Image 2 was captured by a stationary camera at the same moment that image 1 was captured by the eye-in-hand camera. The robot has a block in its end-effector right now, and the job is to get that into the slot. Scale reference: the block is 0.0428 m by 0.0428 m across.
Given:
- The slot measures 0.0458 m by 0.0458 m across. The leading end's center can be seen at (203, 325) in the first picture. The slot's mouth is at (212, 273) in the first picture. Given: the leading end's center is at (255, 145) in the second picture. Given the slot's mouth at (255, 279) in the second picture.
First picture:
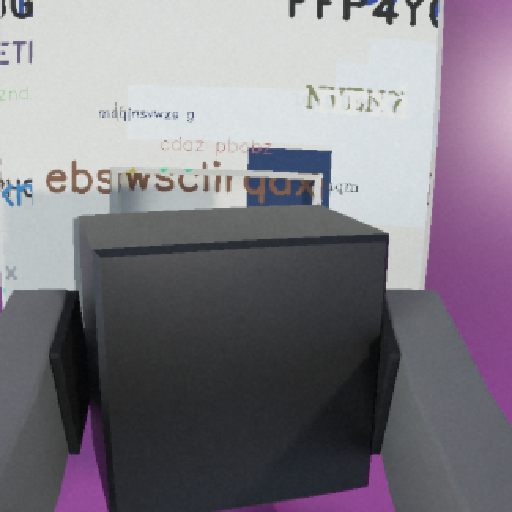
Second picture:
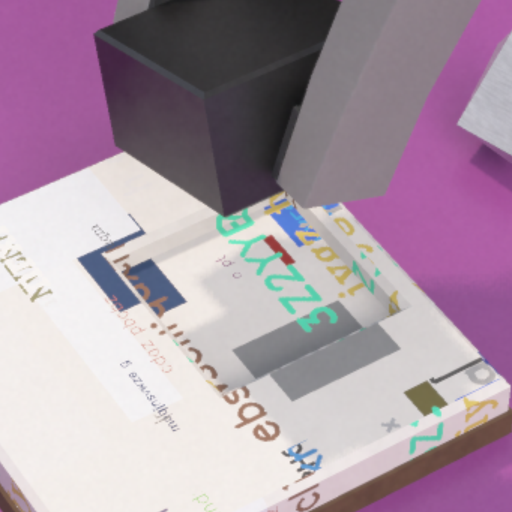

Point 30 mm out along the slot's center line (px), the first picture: (203, 309)
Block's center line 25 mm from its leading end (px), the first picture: (243, 378)
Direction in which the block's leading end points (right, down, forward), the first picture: [-0.27, -0.31, 0.91]
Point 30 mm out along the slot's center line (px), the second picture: (257, 182)
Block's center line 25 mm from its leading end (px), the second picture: (237, 38)
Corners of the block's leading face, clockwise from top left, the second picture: (121, 149), (282, 79), (392, 142), (226, 217)
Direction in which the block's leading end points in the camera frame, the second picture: [0.15, 0.86, 0.49]
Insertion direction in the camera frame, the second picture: [0.00, 0.70, 0.71]
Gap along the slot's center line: 40.4 mm
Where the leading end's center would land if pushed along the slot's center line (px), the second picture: (253, 278)
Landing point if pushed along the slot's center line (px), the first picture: (215, 273)
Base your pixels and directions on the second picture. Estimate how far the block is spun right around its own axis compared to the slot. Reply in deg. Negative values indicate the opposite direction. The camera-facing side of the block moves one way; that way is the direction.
2
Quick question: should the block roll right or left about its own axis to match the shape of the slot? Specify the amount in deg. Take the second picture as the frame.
Left, 2 degrees
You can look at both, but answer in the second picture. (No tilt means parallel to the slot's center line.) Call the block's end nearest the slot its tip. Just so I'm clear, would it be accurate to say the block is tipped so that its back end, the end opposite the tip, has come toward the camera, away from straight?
No
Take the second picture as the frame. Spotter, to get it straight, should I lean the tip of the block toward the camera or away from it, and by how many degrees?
Away from the camera, 16°
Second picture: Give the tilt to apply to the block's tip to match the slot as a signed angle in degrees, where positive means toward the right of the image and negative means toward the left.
-9°
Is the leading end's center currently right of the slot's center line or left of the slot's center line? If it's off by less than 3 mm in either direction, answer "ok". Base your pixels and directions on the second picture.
ok
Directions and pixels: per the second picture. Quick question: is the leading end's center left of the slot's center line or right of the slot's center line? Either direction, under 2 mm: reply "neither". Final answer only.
neither
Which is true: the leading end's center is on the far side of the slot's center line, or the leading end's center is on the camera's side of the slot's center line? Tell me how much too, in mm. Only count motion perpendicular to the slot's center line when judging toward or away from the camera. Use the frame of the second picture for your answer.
Far side, 0.5 mm
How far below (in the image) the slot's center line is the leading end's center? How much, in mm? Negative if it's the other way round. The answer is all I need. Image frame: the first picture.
-0.1
